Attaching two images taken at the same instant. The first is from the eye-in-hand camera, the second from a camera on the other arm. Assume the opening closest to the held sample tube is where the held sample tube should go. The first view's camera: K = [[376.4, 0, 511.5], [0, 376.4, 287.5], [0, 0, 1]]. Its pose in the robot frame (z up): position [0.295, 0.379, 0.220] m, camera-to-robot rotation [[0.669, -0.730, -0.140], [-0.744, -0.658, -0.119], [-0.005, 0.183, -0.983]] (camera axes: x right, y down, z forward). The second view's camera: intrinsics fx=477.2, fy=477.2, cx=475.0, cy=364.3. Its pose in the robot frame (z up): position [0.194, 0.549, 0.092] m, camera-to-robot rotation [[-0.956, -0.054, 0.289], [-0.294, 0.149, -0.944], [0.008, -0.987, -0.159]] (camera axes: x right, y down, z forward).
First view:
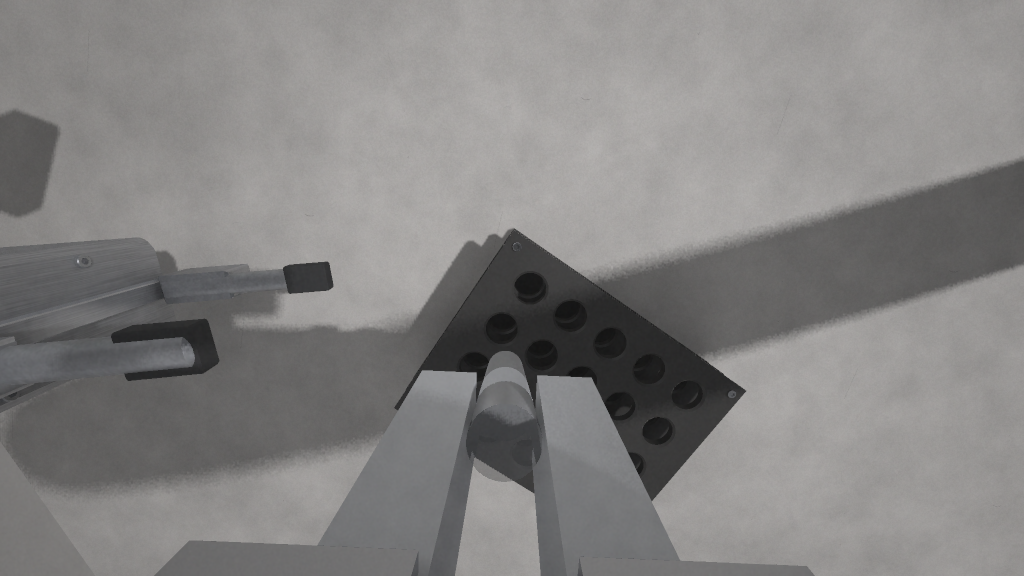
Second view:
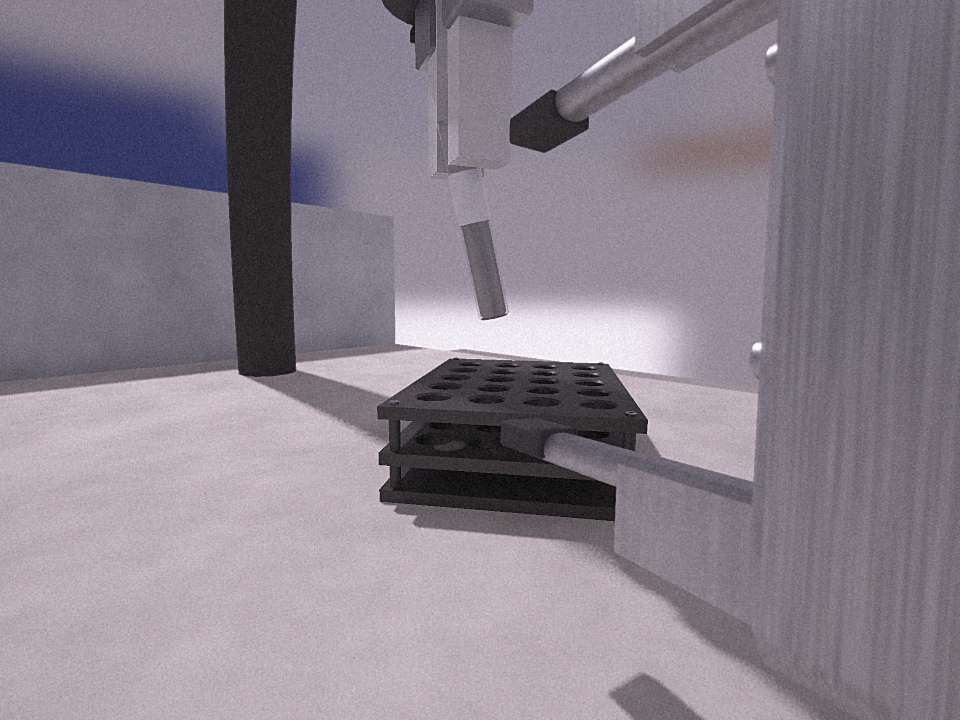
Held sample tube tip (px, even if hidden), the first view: (505, 367)
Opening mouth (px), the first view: (501, 329)
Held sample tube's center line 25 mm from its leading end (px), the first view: (505, 380)
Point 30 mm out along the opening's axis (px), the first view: (499, 350)
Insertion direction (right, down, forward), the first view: [0.00, -0.18, 0.98]
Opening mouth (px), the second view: (486, 399)
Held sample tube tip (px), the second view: (494, 316)
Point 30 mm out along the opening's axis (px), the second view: (487, 332)
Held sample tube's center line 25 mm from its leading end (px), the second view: (482, 260)
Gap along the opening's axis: 36.7 mm
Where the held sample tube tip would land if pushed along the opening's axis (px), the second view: (493, 397)
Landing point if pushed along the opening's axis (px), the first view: (506, 338)
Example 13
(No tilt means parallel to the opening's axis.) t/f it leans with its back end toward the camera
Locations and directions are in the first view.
true
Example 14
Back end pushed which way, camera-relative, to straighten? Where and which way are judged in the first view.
Away from the camera.
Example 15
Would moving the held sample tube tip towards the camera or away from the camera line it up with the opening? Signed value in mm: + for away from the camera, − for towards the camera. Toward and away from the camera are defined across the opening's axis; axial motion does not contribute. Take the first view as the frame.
-4.4
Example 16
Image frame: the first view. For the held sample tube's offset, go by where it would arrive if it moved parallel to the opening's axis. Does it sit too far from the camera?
Yes.
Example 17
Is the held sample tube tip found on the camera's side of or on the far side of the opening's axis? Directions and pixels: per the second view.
Far side
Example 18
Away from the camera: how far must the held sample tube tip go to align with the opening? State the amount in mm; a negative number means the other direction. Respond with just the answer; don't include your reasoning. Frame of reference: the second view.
-4.3
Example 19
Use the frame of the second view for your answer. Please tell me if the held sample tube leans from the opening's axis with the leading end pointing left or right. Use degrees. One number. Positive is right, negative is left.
12.5
